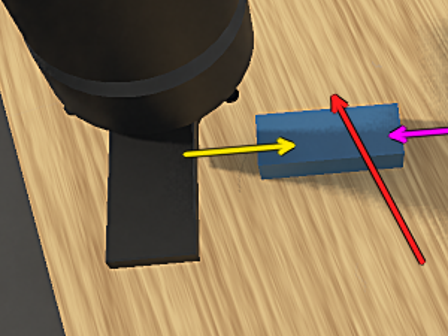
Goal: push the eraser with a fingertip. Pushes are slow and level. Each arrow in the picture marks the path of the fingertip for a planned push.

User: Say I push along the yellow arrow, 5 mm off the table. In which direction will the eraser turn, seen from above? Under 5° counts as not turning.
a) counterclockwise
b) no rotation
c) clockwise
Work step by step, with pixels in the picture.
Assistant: The push goes from [185, 154] to [291, 145].
In the picture, it goes mostly right.
The center of mass is at [329, 141].
The push's line passes through the center of mass.
Pushing right, through the center of mass, slides it with almost no turn.
Answer: b
